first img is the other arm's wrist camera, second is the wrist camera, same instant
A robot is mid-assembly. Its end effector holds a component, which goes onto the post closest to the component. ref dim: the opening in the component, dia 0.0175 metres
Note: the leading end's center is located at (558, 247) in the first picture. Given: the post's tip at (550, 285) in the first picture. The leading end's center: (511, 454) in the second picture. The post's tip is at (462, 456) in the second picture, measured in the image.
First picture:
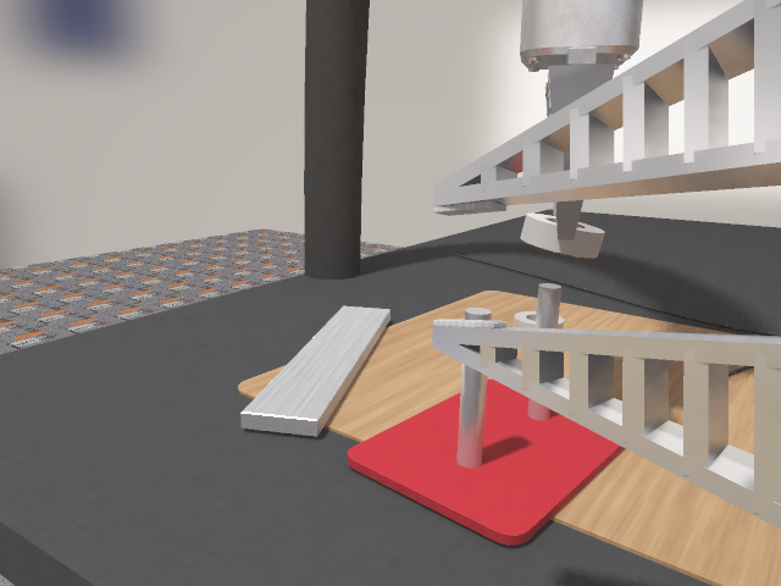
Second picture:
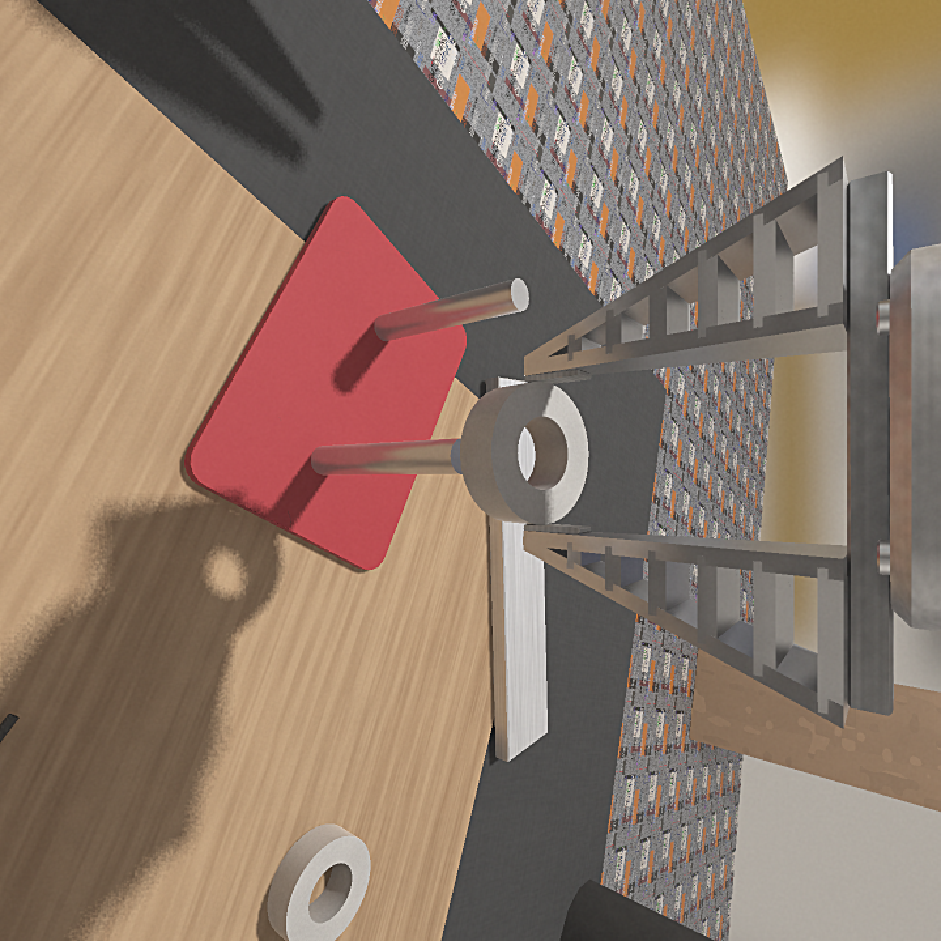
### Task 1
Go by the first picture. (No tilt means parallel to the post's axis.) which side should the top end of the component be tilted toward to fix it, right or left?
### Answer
left

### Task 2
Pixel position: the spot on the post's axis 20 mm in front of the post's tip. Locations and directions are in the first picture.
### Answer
(554, 241)

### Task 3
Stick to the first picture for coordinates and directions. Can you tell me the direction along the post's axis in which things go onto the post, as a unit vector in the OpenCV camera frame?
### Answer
[-0.02, 0.97, 0.24]

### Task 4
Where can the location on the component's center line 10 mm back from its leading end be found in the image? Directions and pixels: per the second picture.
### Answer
(540, 453)

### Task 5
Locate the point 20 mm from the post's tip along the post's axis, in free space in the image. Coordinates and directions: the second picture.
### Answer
(523, 454)

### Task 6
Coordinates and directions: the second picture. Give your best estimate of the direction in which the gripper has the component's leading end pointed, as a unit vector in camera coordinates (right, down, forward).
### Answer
[-0.66, 0.00, 0.76]

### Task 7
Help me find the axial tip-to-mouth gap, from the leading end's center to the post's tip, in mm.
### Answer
17.8

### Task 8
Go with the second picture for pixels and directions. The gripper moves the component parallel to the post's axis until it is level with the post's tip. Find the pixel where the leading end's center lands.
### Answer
(457, 456)

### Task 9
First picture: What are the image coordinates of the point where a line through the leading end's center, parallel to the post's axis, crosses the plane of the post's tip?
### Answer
(554, 286)
